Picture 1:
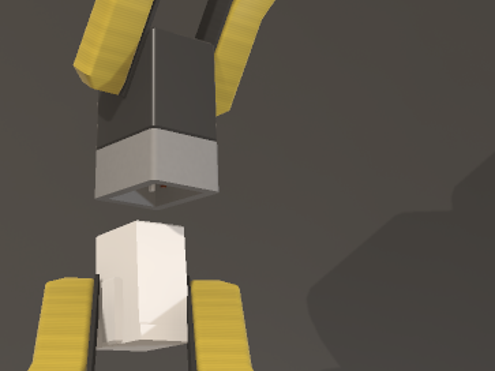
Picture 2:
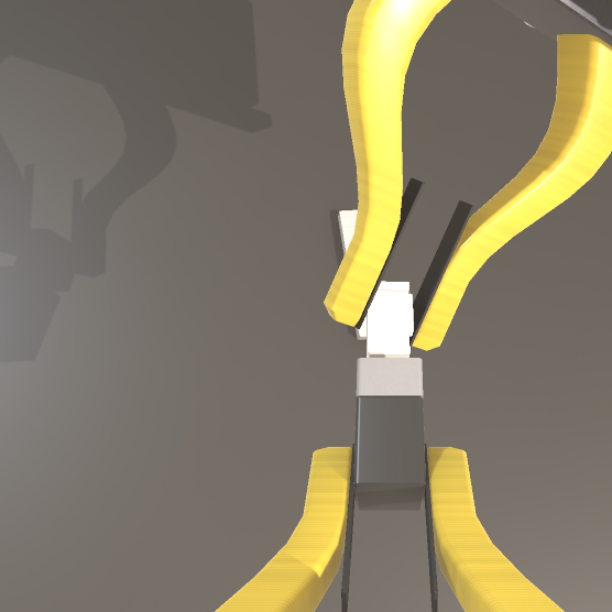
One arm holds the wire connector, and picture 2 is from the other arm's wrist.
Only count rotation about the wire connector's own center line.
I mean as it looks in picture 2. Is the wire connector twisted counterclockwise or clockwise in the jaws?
counterclockwise
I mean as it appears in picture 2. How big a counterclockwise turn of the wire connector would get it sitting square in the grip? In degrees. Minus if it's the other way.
-32
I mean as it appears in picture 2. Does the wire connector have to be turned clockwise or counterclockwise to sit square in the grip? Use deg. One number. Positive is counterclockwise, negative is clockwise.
-32
